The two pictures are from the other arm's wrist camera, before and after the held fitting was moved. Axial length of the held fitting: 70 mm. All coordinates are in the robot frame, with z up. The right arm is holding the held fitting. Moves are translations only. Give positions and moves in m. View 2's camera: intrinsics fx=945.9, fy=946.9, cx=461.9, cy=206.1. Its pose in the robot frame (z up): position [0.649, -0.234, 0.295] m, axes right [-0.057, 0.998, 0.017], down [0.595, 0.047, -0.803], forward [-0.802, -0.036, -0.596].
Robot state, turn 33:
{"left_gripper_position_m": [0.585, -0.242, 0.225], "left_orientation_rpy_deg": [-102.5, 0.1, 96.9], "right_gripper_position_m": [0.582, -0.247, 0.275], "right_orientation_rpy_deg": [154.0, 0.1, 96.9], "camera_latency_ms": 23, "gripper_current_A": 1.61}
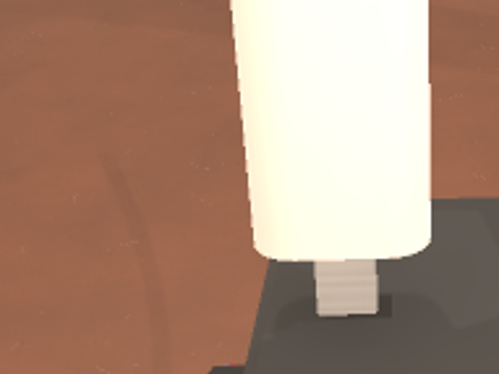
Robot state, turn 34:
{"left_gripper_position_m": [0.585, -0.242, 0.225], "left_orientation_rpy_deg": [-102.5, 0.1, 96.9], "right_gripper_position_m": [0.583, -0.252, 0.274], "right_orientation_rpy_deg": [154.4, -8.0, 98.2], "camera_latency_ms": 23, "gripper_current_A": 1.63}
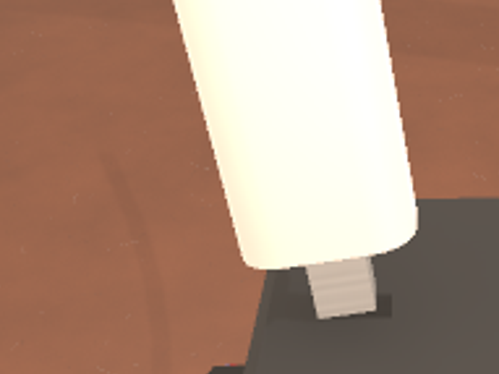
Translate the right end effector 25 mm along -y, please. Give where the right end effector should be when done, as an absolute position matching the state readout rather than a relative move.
[0.583, -0.277, 0.274]
